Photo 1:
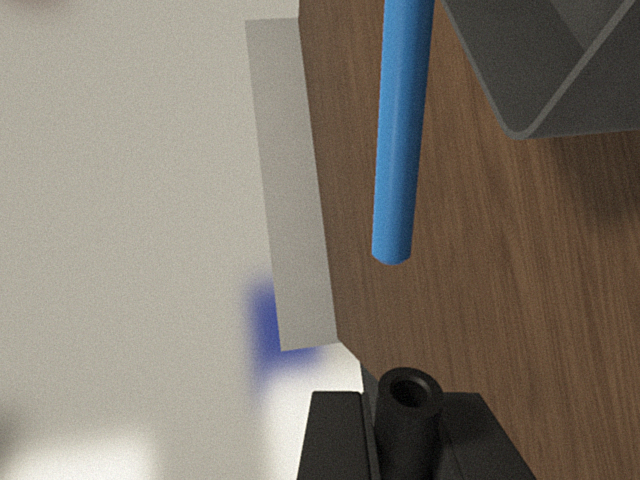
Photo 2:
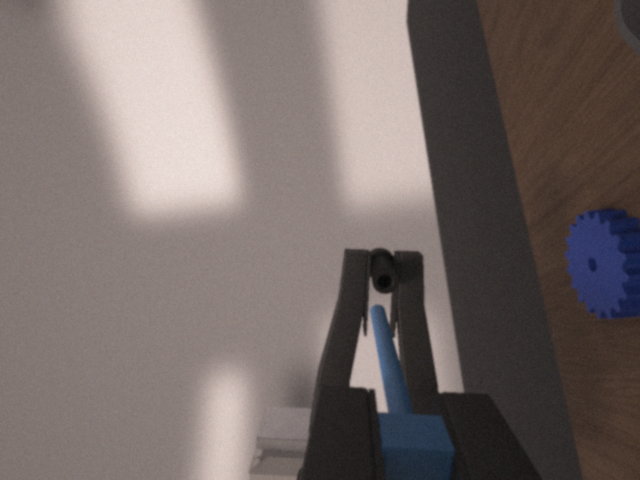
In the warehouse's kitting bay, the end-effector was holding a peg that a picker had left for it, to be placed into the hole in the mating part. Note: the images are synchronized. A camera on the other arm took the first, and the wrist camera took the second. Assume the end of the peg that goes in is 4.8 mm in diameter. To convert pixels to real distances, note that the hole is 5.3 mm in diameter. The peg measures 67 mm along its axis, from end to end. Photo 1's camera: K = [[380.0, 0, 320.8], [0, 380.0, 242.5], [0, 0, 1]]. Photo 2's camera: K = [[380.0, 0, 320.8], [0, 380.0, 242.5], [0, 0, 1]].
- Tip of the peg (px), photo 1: (390,259)
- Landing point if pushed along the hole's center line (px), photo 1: (377,392)
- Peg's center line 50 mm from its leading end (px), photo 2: (400,410)
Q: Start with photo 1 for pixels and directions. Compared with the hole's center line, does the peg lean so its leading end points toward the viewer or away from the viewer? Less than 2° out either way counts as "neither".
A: Toward
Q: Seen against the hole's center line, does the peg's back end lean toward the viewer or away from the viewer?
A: Away
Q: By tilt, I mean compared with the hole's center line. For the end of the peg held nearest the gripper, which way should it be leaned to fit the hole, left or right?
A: right
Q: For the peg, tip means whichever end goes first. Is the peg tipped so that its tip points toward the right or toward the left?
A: Its tip points toward the right.
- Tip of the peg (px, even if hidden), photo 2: (377,310)
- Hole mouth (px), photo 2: (385,282)
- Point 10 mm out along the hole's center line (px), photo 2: (388,292)
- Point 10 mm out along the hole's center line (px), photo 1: (418,340)
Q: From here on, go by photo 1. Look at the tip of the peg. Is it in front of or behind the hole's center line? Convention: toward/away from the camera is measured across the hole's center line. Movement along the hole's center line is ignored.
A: In front
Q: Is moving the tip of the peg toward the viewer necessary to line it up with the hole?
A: No
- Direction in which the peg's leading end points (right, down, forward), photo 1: [0.00, 0.93, 0.38]
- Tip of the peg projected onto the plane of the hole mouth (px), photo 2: (371,282)
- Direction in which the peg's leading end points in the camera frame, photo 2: [0.06, -0.21, 0.98]
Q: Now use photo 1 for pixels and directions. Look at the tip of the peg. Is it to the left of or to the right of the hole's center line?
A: Left
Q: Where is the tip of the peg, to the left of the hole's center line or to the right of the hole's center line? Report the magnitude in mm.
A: Left, 5 mm
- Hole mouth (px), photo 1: (410,390)
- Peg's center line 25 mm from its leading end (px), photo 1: (407,35)
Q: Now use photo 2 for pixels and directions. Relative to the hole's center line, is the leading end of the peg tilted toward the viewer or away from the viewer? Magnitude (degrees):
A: Away, 4°
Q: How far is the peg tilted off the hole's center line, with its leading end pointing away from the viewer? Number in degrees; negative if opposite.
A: 4
